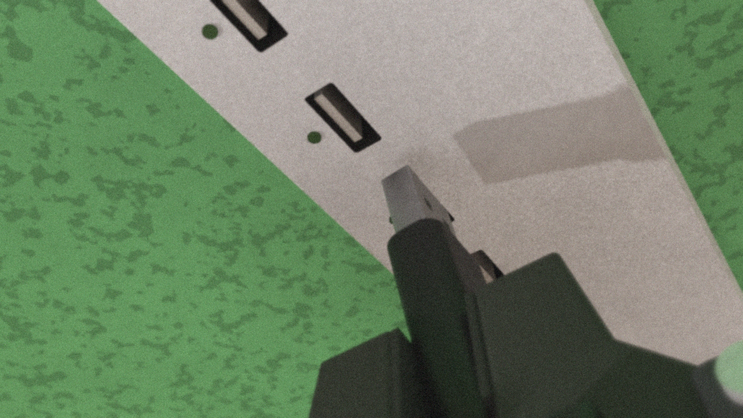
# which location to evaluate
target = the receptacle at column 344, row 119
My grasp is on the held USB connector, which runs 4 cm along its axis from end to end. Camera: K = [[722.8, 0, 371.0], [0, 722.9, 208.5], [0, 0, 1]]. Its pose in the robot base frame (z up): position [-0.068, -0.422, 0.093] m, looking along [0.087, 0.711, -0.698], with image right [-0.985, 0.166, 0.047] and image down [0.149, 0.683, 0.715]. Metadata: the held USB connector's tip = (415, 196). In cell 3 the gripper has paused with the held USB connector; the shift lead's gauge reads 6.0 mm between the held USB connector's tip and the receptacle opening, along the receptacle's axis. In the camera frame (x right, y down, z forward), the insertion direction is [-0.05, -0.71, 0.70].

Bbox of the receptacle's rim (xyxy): [303, 81, 383, 154]
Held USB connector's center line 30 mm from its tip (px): (471, 369)
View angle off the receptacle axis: 39 deg
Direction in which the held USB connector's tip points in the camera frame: [-0.17, -0.67, 0.73]
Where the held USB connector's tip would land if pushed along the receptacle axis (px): (411, 167)
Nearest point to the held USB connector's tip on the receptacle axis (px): (345, 147)

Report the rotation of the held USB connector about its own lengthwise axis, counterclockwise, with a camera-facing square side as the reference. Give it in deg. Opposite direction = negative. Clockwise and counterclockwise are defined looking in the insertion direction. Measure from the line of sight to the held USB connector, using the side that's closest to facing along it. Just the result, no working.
+17

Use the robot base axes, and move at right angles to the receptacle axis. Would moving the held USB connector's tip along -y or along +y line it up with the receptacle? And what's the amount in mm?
-y, 11.0 mm

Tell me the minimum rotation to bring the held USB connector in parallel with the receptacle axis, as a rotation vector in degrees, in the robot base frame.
[-2, 7, 0]

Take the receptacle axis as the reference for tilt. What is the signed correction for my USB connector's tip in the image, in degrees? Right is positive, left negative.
7°

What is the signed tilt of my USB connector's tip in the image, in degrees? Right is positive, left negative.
-7°

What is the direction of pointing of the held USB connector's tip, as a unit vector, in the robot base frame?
[0.13, 0.03, -0.99]

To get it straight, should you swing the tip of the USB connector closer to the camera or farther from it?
closer

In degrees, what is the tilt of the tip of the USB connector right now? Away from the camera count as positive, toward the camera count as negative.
+3°

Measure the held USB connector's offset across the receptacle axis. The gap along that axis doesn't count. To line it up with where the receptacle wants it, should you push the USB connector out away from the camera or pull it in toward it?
Pull in

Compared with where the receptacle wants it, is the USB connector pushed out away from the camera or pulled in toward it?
Pushed out
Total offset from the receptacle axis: 13.6 mm
